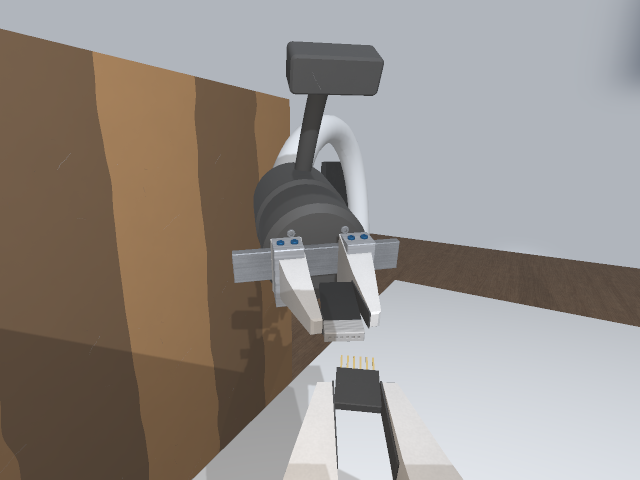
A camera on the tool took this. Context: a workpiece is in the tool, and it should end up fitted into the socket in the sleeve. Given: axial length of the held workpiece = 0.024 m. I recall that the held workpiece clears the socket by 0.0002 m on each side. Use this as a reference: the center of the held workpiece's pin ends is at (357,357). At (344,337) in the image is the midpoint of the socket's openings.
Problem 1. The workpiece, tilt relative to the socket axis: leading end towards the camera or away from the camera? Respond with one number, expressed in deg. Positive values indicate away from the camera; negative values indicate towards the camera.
+2
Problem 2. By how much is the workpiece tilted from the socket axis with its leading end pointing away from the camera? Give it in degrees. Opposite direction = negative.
+2
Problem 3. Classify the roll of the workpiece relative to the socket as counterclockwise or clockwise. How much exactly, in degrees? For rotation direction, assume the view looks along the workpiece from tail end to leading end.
0°
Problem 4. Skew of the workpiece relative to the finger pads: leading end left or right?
right
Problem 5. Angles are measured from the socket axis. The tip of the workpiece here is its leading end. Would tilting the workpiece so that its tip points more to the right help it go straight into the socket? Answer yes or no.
no
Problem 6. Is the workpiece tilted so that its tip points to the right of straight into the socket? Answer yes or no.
yes
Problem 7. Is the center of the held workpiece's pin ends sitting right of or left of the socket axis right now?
right
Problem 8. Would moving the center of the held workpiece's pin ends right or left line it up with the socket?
left
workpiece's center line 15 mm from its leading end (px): (357,386)
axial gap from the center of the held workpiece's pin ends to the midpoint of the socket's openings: 12.1 mm
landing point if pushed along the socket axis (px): (352,336)
